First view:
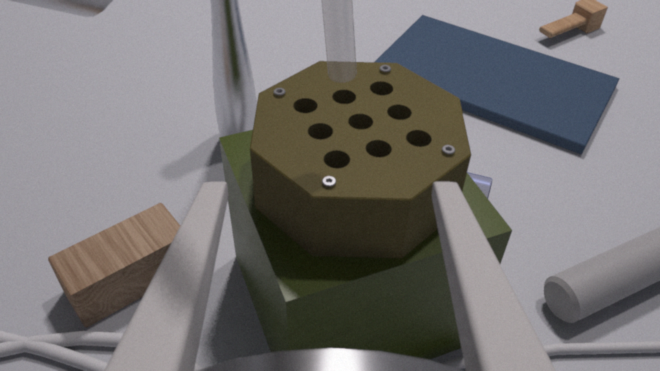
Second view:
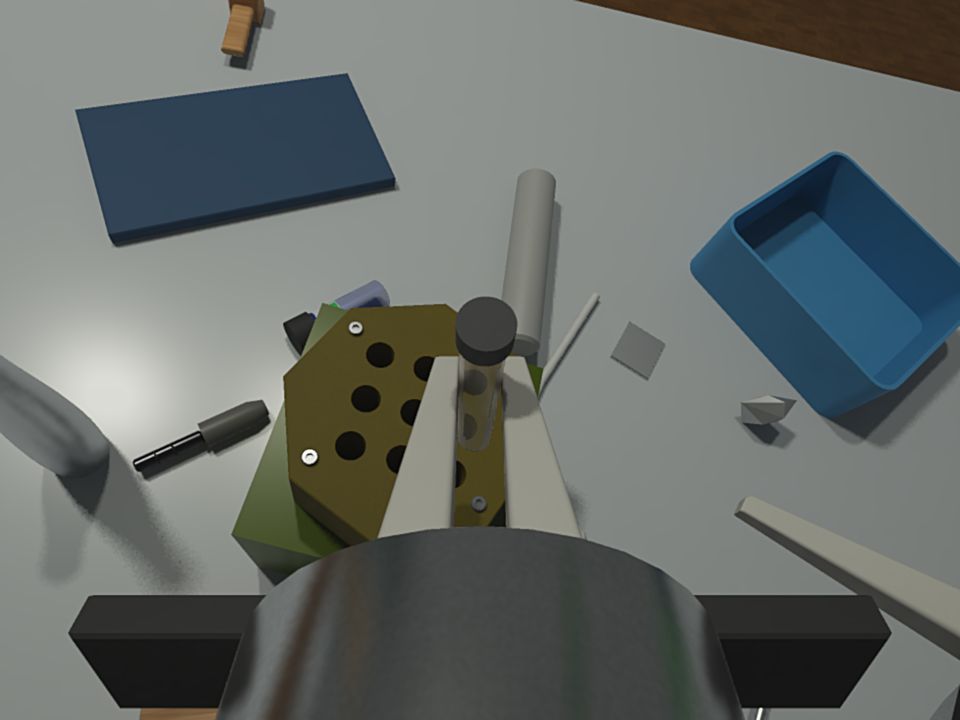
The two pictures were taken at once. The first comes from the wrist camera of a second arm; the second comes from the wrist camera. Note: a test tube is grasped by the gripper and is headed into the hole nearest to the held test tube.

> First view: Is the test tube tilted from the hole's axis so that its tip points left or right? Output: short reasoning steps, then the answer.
Tip at (342, 76)
20 mm back along its center line: (337, 14)
If it were straight, that would be at (345, 18)
The difference has a component of 7.4 px left
At about 3.5 px/mm, that's 7.4 / 3.5 = 2.1 mm
Its rear end leans asin(2.1 / 20) = 6° that way, so its tip points right
=> Right
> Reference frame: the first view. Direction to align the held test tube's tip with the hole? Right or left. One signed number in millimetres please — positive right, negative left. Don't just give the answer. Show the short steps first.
Tip at (342, 76), hole at (336, 159)
Gap along the axis ≈ 34.2 mm
Pushed straight in, it lands at (339, 158)
Its miss has a component of 2.4 px right
Scale that way ≈ 2.89 px/mm
Offset = 2.4 / 2.89 = 0.8 mm
=> -0.8
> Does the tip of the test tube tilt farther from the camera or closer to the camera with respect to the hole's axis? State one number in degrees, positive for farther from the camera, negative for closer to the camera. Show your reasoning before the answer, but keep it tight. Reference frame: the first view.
Tip at (342, 76)
20 mm back along its center line: (337, 14)
If it were straight, that would be at (345, 18)
The difference has a component of 4.7 px farther from the camera
At about 1.82 px/mm, that's 4.7 / 1.82 = 2.6 mm
Its rear end leans asin(2.6 / 20) = 7° that way, so its tip points closer to the camera
=> -7
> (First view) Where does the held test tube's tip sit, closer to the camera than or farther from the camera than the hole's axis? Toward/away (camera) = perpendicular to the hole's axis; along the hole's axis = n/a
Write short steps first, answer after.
The first view: tip at (342, 76), hole at (336, 159)
The second view: tip at (473, 436), hole at (451, 473)
Let g be the gap along the axis, d the offset away from the first view's camera, and s the offset to the right in the first view
s ≈ 0.8 mm
In the first view it looks 25.4 mm out along the axis: 0.73 g + 0.68 d = 25.4
In the second view it looks -0.5 mm across the axis (right is positive): -1.0 d + 0.07 s = -0.5
Solving: g = 34.3 mm, d = 0.6 mm
=> Farther
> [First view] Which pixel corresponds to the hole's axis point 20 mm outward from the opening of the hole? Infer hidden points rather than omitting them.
(338, 113)
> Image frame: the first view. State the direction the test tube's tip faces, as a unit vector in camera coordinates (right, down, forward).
[0.08, 0.79, 0.61]
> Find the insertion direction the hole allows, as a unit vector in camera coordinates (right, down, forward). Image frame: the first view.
[-0.02, 0.70, 0.71]
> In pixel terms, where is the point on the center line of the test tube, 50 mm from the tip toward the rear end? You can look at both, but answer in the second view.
(483, 354)
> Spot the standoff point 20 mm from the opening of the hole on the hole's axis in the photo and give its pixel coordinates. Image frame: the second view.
(463, 455)
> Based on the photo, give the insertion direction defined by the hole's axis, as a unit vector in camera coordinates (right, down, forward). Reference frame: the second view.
[-0.21, 0.41, 0.89]
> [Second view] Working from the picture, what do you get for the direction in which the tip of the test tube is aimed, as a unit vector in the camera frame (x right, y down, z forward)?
[-0.04, 0.42, 0.91]
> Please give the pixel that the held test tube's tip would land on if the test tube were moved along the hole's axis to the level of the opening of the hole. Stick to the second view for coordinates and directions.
(451, 470)
